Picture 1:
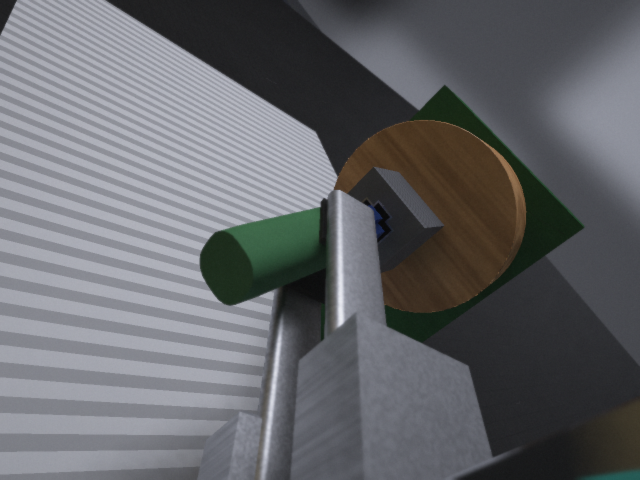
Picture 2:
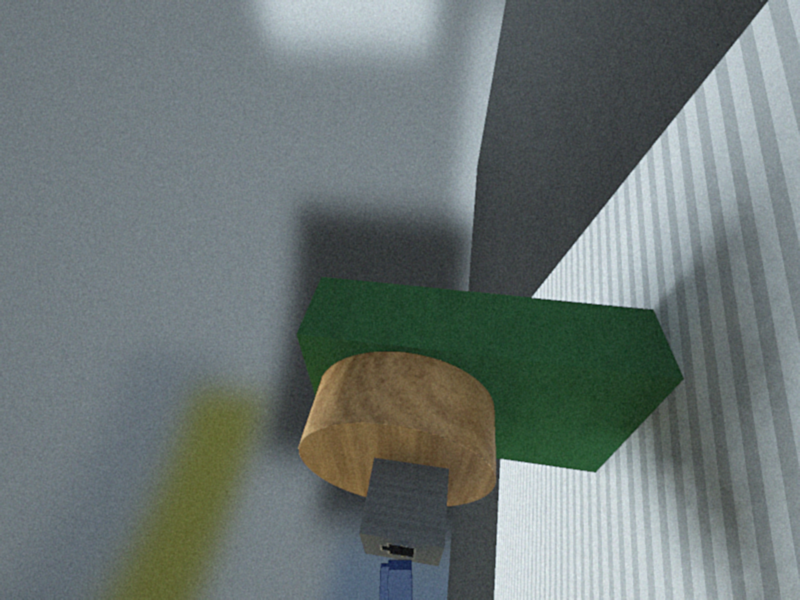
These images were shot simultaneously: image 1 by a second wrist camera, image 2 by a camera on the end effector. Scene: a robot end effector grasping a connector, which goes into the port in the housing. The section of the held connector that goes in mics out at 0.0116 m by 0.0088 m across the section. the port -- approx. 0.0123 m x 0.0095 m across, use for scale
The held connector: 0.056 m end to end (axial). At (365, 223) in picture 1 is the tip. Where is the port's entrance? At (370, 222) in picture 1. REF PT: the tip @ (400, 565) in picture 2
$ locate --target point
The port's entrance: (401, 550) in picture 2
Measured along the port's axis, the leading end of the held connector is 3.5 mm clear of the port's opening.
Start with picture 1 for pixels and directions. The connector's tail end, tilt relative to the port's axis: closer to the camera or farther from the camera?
Farther
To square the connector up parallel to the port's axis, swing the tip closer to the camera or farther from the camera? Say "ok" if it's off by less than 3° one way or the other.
Farther
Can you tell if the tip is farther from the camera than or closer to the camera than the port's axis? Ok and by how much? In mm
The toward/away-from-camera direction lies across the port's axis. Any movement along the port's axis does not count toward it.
0.0 mm
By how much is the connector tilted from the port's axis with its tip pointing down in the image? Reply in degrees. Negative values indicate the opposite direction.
-7.5
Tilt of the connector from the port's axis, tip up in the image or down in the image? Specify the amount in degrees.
7.5° up
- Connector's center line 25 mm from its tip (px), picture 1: (316, 239)
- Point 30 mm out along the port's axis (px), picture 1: (319, 225)
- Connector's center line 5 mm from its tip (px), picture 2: (400, 586)
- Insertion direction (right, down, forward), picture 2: [0.15, -0.70, 0.70]
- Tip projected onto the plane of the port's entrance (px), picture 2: (401, 550)
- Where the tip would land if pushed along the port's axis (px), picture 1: (370, 223)
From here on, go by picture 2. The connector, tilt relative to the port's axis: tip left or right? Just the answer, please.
Left
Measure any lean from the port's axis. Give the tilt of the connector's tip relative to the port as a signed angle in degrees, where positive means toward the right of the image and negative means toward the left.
-8.3°
